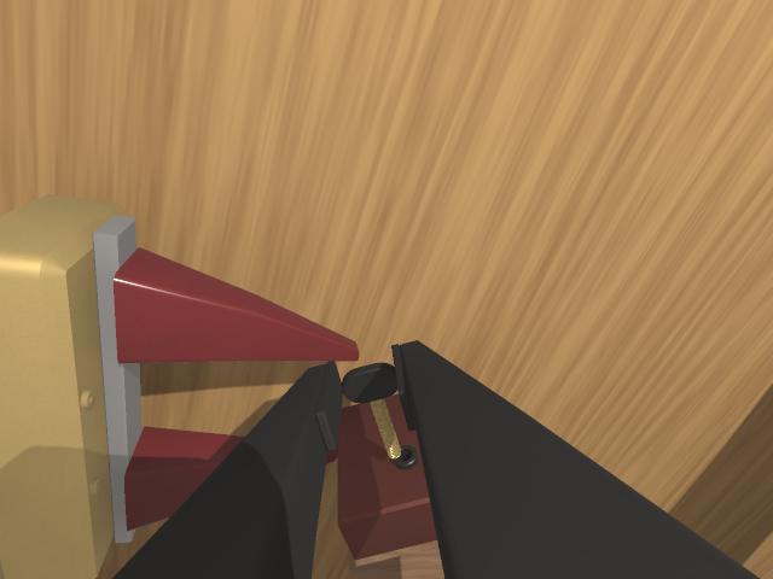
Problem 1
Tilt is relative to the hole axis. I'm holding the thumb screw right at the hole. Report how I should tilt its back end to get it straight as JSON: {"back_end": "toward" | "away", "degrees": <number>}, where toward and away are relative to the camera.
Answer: {"back_end": "away", "degrees": 3}

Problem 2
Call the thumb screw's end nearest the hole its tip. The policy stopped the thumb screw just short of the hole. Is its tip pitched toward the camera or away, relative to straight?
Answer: Its tip is pitched away from the camera.

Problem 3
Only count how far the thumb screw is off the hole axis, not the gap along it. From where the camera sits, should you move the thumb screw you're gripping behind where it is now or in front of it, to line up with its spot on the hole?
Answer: Behind

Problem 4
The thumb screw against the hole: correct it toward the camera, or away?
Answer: away

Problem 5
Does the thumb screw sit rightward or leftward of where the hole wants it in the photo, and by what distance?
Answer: Leftward, 3.3 mm

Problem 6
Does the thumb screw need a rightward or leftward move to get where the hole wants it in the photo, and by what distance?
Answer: Rightward, 3.3 mm

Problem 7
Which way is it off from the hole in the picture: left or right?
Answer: Left
